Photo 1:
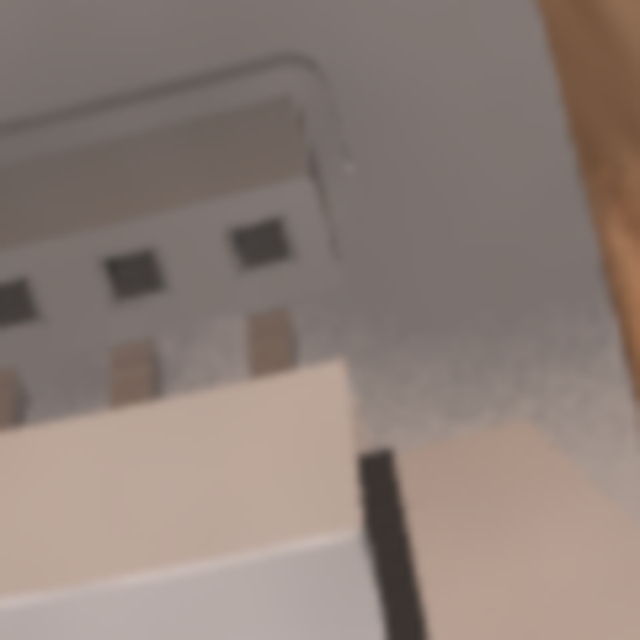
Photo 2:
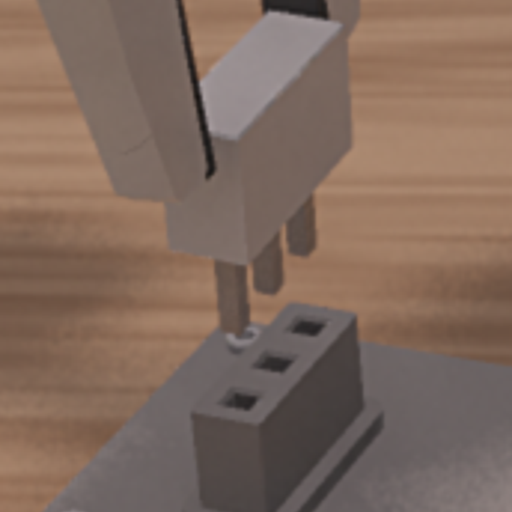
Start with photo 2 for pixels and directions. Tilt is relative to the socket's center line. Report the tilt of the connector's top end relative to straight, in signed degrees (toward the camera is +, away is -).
+3°
